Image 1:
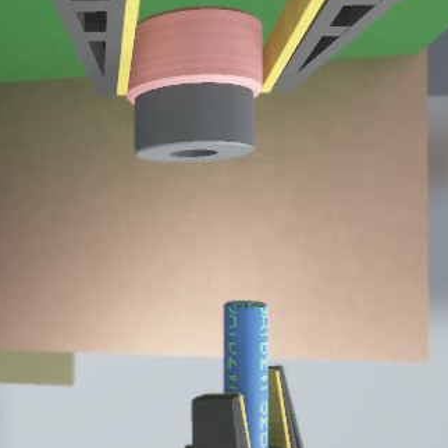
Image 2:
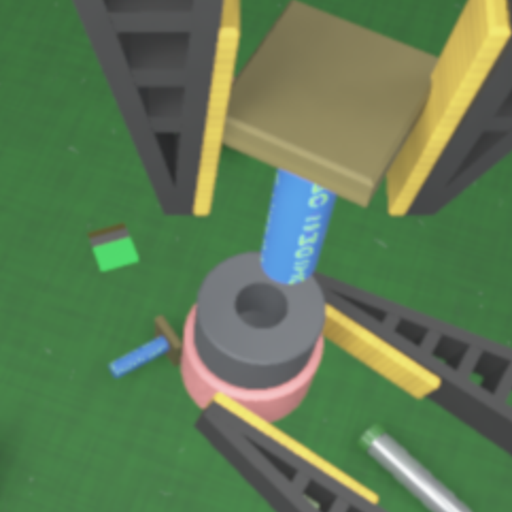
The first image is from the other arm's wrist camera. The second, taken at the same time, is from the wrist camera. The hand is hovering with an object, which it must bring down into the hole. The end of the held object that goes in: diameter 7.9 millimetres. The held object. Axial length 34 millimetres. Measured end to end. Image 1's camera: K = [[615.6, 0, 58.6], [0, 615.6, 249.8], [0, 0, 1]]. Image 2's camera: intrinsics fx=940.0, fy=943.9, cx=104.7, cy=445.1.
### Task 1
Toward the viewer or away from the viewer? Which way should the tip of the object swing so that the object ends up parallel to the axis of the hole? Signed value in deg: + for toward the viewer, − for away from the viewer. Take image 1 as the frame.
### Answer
-1
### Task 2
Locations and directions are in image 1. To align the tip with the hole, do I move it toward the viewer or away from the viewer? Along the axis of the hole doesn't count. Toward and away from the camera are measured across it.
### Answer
away
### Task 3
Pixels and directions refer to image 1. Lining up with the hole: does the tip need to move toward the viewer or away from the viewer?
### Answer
away
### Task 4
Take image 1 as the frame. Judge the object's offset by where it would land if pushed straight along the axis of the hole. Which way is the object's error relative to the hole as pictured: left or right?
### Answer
Right
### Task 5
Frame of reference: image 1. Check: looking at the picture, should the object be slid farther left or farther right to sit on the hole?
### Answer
Farther left
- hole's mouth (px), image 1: [193, 153]
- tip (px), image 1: [245, 302]
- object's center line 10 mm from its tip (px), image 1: [245, 355]
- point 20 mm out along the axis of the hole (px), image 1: [194, 256]
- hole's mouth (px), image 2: [261, 305]
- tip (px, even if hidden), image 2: [287, 262]
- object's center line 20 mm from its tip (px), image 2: [310, 170]
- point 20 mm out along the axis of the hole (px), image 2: [278, 239]
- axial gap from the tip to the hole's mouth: 28.6 mm
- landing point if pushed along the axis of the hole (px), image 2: [261, 355]
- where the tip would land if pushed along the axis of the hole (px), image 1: [244, 149]
